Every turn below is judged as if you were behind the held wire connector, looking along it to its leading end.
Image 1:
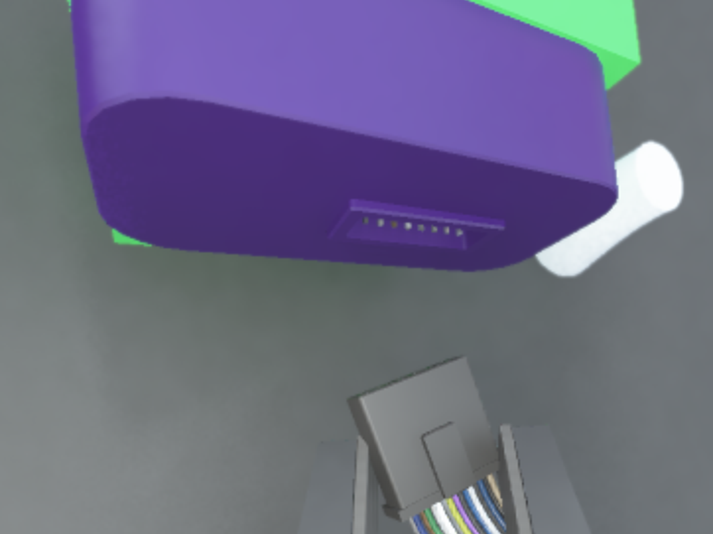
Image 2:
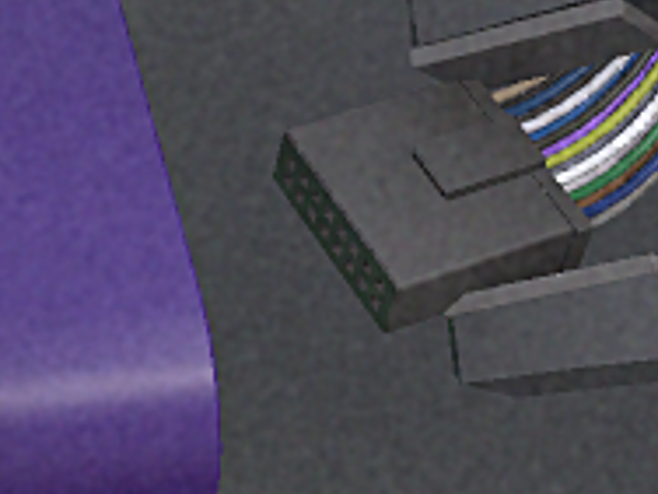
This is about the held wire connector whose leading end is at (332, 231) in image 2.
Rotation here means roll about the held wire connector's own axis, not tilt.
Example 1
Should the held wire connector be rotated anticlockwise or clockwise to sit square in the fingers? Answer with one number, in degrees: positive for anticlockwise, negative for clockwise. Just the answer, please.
+28.2
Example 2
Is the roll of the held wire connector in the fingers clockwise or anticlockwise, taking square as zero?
clockwise
